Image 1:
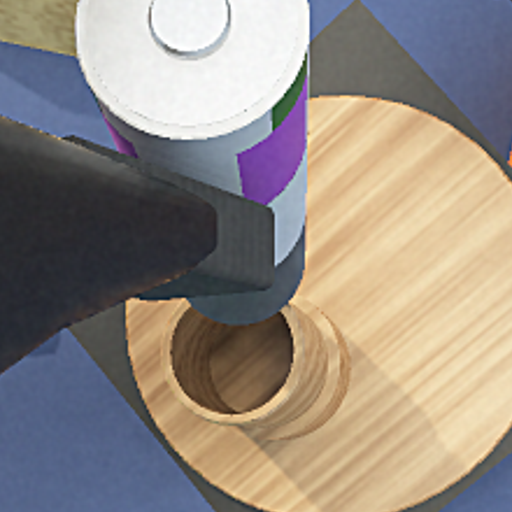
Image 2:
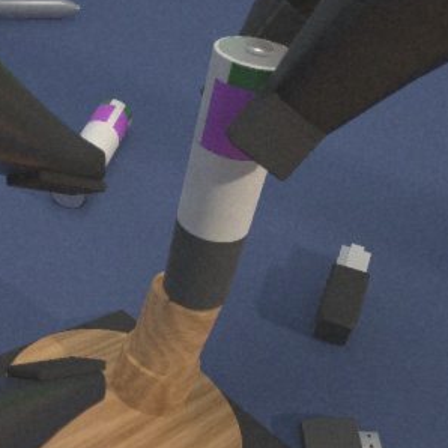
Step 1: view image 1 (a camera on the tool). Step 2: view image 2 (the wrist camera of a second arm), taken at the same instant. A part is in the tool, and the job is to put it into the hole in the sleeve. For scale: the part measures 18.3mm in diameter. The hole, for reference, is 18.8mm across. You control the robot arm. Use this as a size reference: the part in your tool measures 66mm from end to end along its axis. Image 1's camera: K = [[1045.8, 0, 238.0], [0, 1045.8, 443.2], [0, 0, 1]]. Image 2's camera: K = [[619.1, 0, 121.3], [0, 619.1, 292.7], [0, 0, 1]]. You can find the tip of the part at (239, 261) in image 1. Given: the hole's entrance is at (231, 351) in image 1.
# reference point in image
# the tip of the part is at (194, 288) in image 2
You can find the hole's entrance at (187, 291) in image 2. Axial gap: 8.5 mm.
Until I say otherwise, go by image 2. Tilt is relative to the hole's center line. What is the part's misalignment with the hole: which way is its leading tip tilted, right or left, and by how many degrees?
Right, 6 degrees

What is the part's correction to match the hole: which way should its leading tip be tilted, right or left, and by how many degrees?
Left, 6 degrees

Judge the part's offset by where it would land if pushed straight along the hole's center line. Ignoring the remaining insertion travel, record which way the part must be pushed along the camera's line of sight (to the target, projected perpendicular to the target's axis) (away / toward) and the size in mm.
Away, 12.0 mm

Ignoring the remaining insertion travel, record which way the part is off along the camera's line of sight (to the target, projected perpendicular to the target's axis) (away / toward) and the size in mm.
Toward, 12.0 mm

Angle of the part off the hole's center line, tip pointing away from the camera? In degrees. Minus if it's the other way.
9

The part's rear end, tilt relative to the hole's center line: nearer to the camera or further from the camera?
Nearer
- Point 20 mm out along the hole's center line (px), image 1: (195, 337)
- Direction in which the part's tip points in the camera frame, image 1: [0.06, 0.11, 0.99]
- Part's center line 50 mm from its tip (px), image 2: (239, 118)
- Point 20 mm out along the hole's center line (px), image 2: (211, 234)
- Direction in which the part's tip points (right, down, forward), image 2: [-0.12, 0.75, 0.65]
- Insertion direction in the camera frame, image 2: [-0.28, 0.80, 0.53]
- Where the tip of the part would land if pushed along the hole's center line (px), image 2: (184, 313)
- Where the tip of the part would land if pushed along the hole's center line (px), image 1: (252, 270)
